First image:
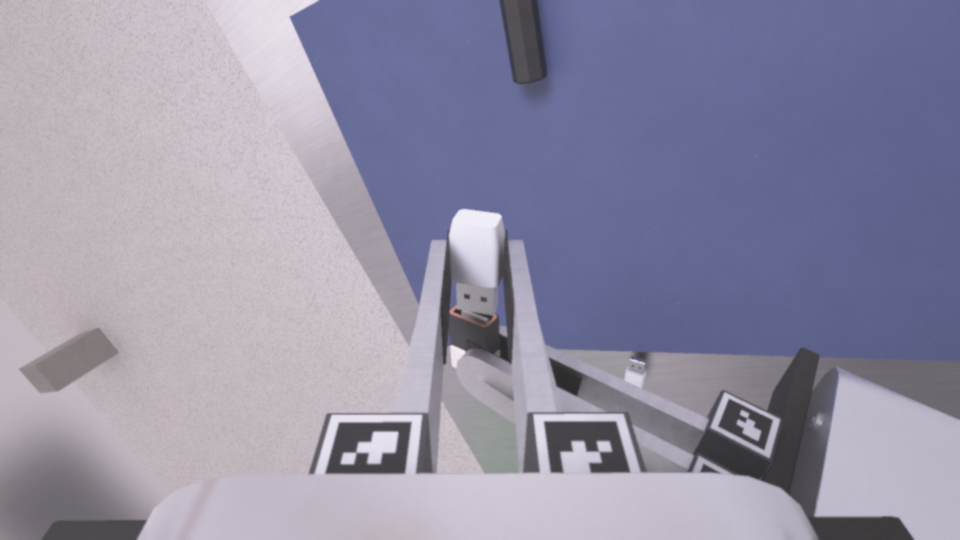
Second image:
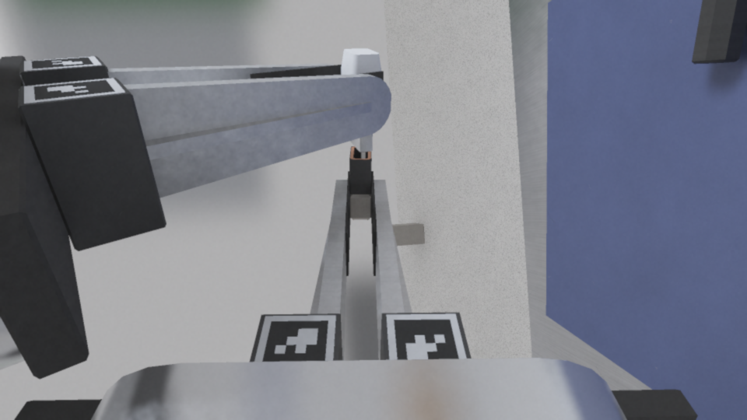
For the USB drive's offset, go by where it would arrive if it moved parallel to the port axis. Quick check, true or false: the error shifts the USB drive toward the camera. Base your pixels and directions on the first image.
True
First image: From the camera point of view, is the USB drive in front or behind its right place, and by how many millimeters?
In front, 1.1 mm
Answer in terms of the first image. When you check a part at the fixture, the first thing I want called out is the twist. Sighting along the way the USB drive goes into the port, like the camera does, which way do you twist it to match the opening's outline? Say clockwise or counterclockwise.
clockwise
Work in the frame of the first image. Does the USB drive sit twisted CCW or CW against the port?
It sits twisted 19° CCW.
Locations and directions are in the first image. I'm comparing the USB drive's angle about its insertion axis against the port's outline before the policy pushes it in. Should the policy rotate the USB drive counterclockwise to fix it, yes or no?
No.
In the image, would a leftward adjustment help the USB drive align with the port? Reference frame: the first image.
Yes
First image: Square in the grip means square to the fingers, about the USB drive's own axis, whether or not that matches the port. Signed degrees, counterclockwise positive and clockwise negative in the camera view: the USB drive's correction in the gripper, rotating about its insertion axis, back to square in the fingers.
16°
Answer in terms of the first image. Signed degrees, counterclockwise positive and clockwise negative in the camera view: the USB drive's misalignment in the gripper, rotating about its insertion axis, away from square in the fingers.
-16°
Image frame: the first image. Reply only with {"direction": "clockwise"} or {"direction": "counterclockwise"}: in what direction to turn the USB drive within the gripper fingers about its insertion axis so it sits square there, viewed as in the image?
{"direction": "counterclockwise"}
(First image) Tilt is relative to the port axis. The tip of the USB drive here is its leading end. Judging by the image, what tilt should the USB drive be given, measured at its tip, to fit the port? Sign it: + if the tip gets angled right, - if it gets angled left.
2°
